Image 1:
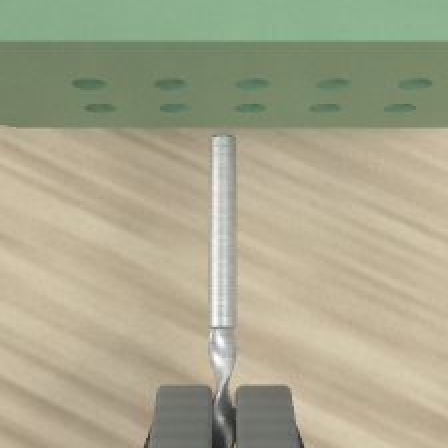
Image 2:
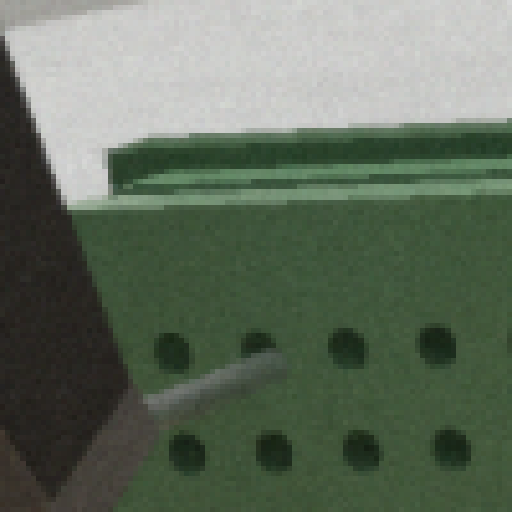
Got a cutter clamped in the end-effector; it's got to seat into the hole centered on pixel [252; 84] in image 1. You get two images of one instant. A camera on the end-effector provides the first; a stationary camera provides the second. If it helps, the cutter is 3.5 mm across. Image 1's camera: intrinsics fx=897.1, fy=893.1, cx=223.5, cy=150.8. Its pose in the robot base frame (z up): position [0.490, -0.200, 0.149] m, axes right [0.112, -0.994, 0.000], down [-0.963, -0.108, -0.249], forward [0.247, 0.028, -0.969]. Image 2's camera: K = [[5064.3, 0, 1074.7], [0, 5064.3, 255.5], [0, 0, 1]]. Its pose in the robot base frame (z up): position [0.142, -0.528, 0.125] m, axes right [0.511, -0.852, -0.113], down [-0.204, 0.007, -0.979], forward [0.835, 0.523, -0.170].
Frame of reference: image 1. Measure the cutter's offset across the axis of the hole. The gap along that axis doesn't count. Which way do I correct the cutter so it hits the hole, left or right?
right

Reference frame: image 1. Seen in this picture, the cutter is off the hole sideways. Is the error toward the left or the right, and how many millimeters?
Toward the left, 4 mm

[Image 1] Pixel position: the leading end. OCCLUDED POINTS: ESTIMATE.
[222, 137]

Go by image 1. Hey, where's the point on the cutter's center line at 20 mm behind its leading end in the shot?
[222, 294]

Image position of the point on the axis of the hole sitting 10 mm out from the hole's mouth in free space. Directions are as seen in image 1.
[253, 158]

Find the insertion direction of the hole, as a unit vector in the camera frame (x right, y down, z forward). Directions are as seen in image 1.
[0.00, -0.97, 0.25]

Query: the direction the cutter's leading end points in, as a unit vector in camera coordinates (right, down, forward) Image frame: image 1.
[0.00, -0.97, 0.25]

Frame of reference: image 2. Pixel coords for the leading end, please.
[275, 366]

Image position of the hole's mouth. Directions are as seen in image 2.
[347, 349]

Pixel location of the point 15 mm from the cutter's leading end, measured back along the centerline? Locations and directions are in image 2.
[190, 400]

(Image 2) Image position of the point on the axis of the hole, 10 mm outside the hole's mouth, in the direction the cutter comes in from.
[292, 371]

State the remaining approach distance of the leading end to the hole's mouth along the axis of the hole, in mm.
7 mm

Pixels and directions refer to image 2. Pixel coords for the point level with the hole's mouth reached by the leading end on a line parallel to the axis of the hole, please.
[315, 350]

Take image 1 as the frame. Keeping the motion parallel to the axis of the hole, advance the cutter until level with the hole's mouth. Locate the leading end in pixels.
[222, 84]
